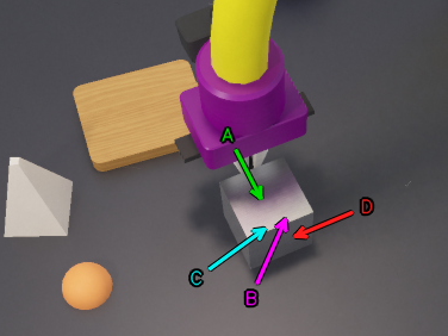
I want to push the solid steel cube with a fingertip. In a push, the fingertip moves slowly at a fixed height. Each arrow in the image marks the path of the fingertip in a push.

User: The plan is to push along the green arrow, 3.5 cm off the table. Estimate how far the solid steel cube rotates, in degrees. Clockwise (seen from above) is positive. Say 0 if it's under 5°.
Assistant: 0
